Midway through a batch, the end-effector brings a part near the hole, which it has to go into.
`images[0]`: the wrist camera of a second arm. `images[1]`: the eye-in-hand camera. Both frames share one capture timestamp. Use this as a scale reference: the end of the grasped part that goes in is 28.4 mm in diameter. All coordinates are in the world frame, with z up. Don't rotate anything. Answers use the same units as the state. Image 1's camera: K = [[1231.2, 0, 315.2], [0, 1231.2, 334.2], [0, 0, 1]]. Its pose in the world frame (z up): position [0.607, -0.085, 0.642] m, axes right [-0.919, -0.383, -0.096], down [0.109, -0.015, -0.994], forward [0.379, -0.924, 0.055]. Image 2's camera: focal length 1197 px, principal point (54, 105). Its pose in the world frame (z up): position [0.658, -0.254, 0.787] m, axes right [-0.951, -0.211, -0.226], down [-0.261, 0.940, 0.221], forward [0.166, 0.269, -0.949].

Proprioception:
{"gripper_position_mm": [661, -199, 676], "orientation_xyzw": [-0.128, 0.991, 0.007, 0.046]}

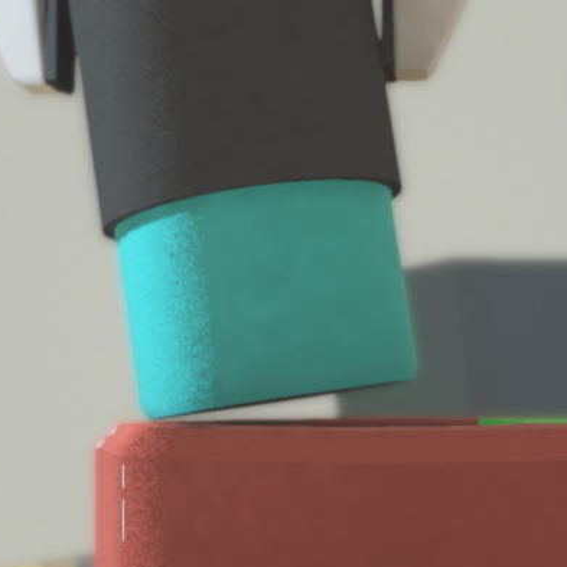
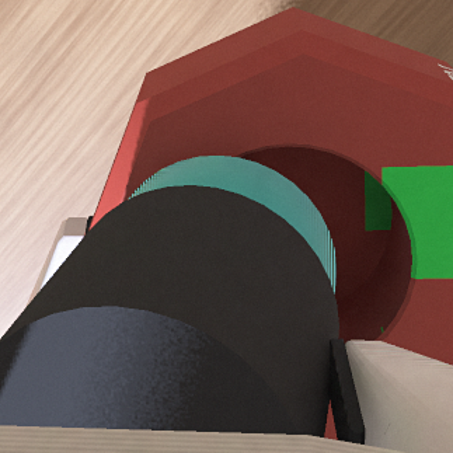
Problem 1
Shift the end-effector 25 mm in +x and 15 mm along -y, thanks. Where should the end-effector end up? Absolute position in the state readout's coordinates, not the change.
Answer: [686, -214, 676]
